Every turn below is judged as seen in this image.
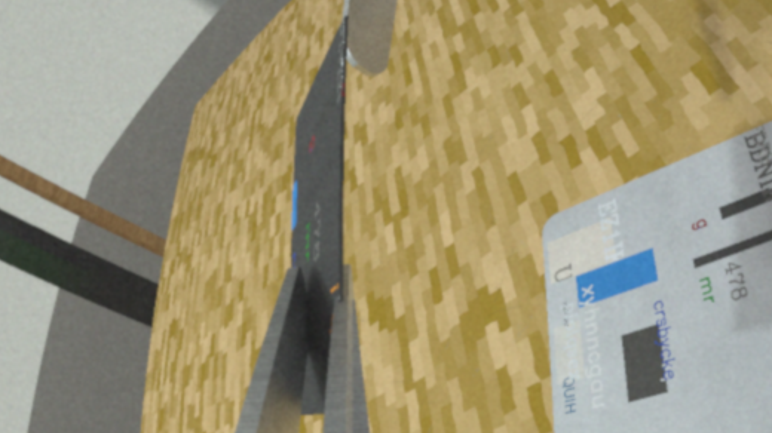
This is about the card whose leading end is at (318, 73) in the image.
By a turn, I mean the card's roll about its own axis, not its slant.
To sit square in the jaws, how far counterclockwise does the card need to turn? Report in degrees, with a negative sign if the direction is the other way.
18.8
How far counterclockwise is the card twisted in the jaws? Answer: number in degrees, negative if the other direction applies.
-18.8
